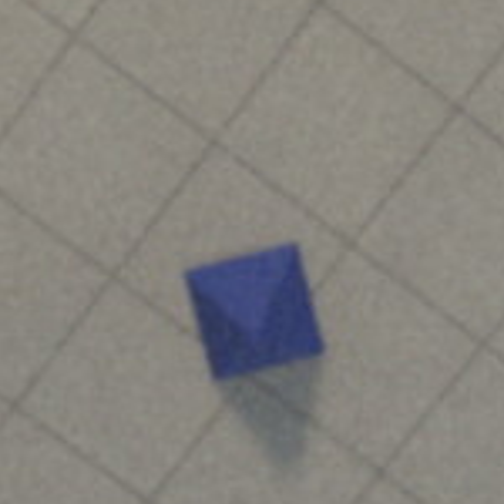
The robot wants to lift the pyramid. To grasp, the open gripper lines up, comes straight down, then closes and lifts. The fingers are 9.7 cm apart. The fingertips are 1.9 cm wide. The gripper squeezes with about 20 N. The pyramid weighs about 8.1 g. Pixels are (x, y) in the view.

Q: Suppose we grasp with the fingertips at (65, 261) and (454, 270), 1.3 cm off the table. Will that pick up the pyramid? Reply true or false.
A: false
